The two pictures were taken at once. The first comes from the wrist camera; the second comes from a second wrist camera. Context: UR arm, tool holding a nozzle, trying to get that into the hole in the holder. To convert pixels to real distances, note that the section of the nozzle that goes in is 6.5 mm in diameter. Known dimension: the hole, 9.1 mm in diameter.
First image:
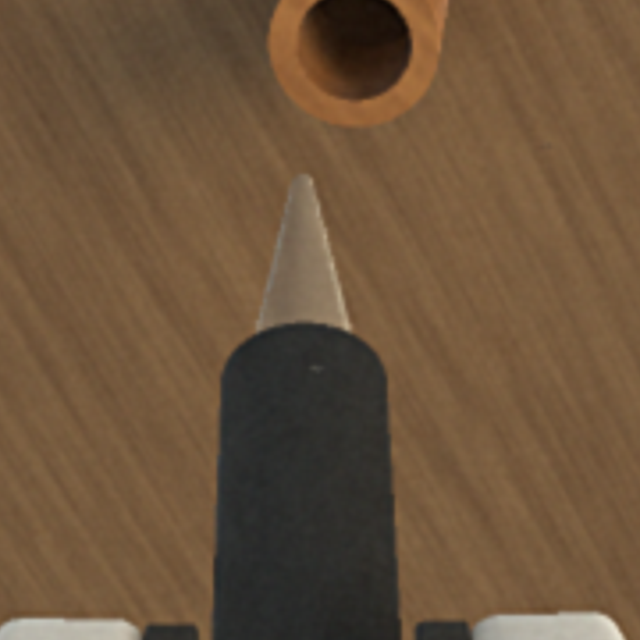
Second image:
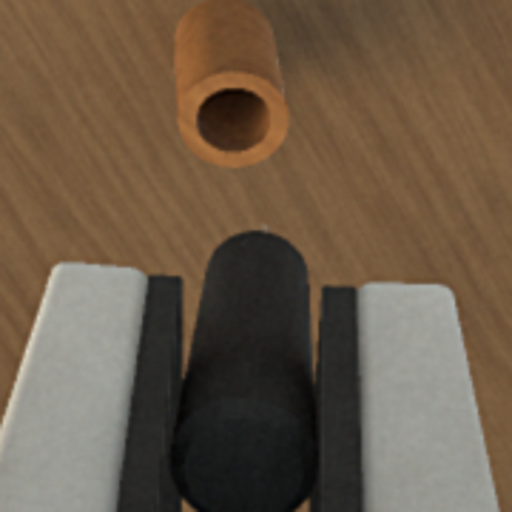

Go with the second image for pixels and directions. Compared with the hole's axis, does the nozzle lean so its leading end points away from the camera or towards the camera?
away

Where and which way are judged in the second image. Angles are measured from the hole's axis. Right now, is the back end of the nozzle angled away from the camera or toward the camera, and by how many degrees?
Toward the camera, 19 degrees

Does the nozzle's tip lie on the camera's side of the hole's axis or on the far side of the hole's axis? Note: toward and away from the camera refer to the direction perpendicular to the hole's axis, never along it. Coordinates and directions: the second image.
camera's side

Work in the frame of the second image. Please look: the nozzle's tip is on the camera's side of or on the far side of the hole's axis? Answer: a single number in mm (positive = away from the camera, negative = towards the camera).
-2.1

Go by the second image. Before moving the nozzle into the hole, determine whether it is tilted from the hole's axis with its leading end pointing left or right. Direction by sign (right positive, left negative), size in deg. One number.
3

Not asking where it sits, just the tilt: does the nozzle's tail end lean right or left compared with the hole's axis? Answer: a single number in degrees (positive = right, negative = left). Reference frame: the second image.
-3

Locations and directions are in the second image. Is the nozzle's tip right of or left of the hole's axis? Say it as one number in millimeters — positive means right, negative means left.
1.4

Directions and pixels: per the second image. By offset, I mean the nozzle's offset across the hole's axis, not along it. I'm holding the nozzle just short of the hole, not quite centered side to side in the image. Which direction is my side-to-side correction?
Leftward.
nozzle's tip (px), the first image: [302, 182]
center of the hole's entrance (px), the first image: [354, 44]
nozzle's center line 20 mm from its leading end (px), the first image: [304, 393]
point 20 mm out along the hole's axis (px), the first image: [330, 114]
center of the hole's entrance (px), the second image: [233, 120]
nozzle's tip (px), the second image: [261, 229]
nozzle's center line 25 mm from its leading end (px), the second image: [255, 296]
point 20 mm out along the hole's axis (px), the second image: [244, 206]
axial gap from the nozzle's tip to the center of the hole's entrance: 28.1 mm
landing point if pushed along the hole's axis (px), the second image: [243, 104]
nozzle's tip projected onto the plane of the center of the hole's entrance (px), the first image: [340, 72]
